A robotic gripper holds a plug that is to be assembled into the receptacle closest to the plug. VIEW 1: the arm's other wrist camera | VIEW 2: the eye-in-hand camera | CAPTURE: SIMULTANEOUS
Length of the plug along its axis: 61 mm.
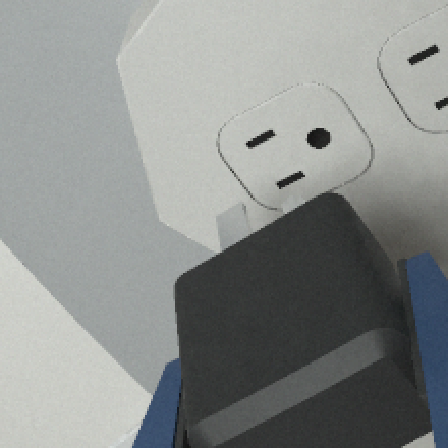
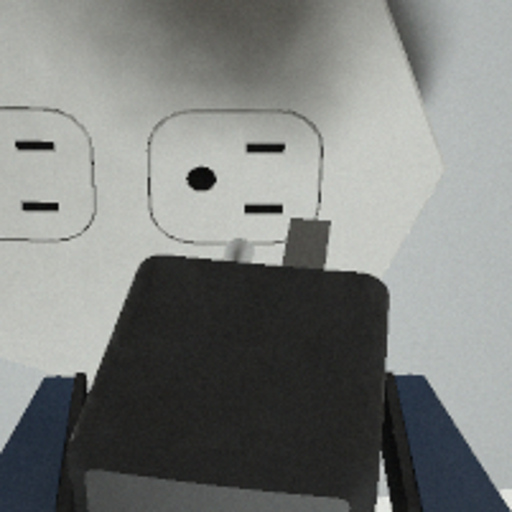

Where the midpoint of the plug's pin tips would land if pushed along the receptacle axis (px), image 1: (269, 160)
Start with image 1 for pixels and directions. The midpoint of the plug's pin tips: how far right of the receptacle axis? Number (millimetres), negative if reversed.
-5.7
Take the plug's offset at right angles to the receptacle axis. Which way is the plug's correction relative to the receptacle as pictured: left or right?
Right
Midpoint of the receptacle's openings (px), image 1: (295, 149)
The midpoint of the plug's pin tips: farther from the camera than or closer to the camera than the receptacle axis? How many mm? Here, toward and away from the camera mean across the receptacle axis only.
2.7 mm farther
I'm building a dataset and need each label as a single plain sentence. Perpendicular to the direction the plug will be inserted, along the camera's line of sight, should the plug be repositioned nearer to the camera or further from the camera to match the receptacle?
It should be repositioned nearer to the camera.
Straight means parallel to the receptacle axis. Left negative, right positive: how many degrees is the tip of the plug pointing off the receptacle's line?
-9°
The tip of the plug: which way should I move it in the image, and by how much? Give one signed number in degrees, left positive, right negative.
-9°
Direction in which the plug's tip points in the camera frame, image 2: [0.15, -0.34, 0.93]
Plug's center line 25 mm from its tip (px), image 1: (288, 293)
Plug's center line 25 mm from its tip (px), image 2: (256, 350)
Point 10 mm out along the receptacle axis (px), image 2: (236, 210)
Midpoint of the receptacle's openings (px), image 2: (234, 179)
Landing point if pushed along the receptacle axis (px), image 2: (270, 182)
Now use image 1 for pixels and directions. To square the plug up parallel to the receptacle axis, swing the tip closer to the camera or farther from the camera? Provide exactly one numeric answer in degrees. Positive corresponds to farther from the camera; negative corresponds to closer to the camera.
-4
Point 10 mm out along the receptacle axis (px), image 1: (296, 175)
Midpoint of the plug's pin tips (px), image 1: (268, 218)
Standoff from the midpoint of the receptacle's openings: 21.5 mm
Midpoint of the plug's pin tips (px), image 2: (277, 252)
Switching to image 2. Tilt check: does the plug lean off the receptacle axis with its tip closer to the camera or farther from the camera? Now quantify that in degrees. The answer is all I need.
1 deg farther
